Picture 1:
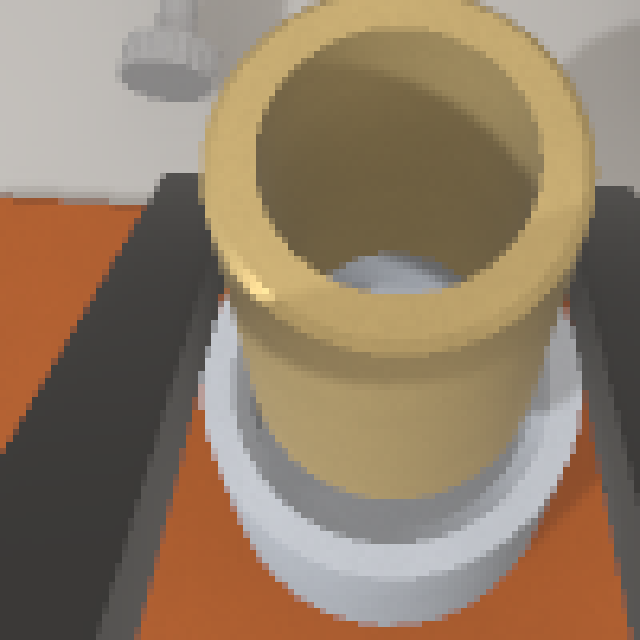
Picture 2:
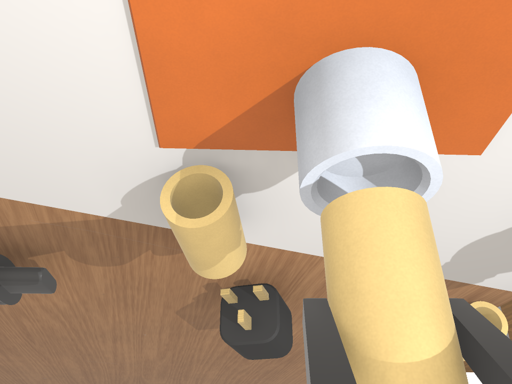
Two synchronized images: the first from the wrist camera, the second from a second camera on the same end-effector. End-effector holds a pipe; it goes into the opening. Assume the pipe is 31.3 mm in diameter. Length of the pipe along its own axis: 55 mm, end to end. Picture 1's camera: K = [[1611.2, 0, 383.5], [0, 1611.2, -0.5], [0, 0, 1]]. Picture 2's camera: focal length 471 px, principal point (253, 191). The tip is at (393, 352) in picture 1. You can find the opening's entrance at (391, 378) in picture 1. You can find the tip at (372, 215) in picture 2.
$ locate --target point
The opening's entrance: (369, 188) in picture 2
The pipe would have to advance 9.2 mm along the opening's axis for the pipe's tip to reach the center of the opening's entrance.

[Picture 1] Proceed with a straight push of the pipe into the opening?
Yes. It's lined up and straight, so guide it straight in.
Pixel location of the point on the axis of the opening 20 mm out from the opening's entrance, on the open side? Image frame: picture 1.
(393, 327)
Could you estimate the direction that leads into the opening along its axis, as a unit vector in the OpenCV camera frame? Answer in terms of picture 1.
[0.00, 0.47, 0.88]
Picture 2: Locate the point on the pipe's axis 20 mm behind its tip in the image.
(382, 278)
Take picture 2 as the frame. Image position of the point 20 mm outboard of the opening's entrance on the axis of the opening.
(378, 247)
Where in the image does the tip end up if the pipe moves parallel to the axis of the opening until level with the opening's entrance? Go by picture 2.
(368, 189)
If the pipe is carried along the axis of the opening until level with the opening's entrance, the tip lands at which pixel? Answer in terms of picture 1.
(393, 374)
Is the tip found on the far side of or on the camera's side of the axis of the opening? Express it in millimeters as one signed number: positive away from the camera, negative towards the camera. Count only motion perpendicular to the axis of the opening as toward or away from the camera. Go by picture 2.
0.4
